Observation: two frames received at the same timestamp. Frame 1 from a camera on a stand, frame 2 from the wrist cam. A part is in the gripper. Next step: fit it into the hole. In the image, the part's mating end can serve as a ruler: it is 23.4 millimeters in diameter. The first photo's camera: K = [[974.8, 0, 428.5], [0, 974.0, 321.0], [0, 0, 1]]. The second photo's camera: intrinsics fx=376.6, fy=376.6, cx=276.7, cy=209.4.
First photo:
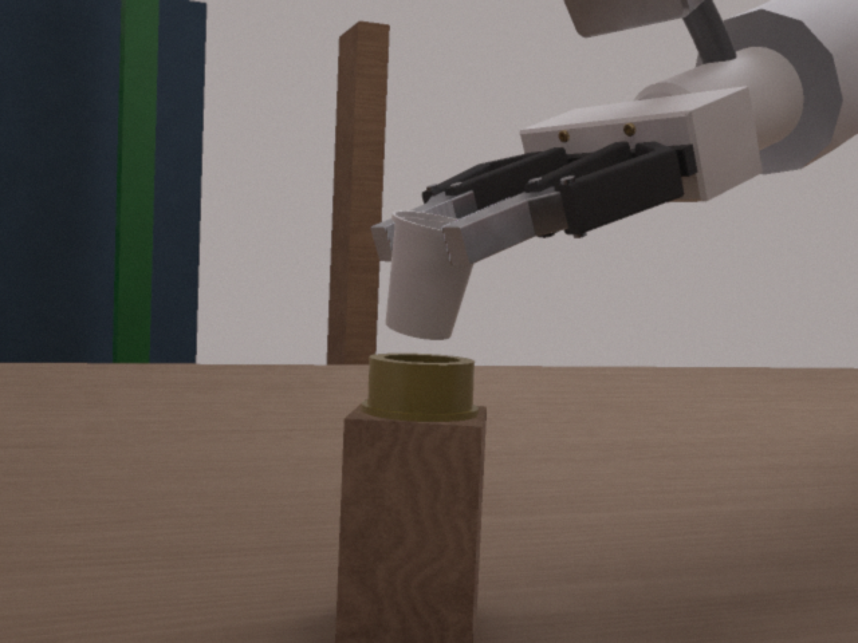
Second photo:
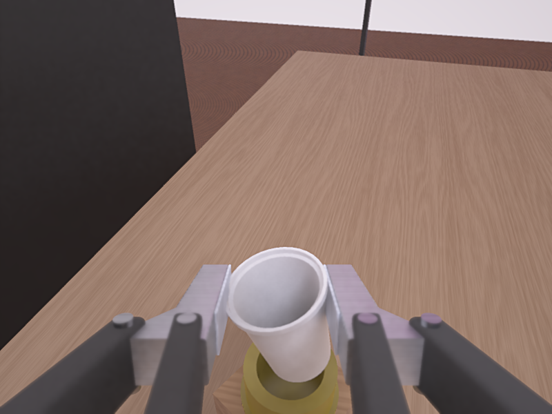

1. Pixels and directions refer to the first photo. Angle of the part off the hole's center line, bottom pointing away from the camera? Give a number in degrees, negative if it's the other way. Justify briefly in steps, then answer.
If it were straight, the part would be seen about 86° from end-on
It's seen about 75° from end-on
Its back end leans 86 - 75 = 11° towards the camera, so its bottom points away from the camera
Final answer: +11

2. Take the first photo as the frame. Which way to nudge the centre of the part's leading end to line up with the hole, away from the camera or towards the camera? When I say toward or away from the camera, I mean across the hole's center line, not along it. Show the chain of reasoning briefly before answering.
The first photo: bottom at (418, 329), hole at (422, 358)
The second photo: bottom at (299, 351), hole at (290, 365)
Let g be the gap along the axis, d the offset away from the first photo's camera, and s the offset to the right in the first photo
s ≈ -1.8 mm
In the first photo it looks 10.1 mm out along the axis: 0.99 g + 0.1 d = 10.1
In the second photo it looks 3.1 mm across the axis (right is positive): 0.84 d - 0.55 s = 3.1
Solving: g = 9.9 mm, d = 2.5 mm
Final answer: towards

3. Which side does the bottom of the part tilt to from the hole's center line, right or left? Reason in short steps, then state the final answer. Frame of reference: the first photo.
Bottom at (418, 329)
30 mm back along its center line: (435, 245)
If it were straight, that would be at (422, 242)
The difference has a component of 13.3 px right
At about 2.91 px/mm, that's 13.3 / 2.91 = 4.6 mm
Its back end leans asin(4.6 / 30) = 9° that way, so its bottom points left
Final answer: left

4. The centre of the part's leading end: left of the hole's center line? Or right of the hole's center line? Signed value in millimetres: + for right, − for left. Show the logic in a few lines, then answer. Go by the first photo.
Bottom at (418, 329), hole at (422, 358)
Gap along the axis ≈ 9.9 mm
Pushed straight in, it lands at (417, 357)
Its miss has a component of 5.2 px left
Scale that way ≈ 2.88 px/mm
Offset = 5.2 / 2.88 = 1.8 mm
Final answer: -1.8
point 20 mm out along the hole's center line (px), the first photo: (424, 300)
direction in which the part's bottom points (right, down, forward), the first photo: [-0.20, 0.95, 0.25]
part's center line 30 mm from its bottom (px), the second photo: (280, 301)
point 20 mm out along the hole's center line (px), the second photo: (291, 335)
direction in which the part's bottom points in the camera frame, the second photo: [0.24, 0.76, 0.60]
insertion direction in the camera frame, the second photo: [0.00, 0.79, 0.61]
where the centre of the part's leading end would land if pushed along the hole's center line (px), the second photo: (298, 365)
